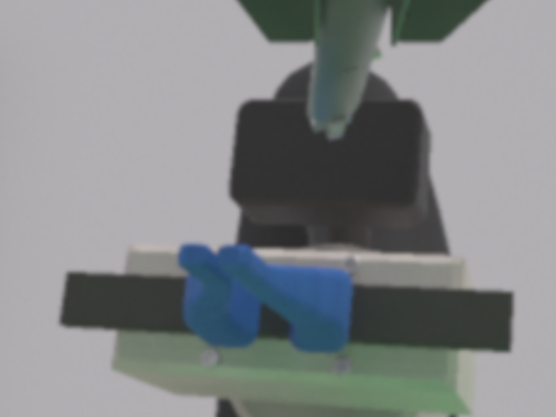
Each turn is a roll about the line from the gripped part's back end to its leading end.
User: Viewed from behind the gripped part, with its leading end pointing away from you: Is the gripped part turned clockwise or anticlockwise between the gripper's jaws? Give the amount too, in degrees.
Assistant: 16 deg anticlockwise

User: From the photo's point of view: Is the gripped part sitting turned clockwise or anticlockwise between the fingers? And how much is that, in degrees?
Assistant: 16 deg anticlockwise
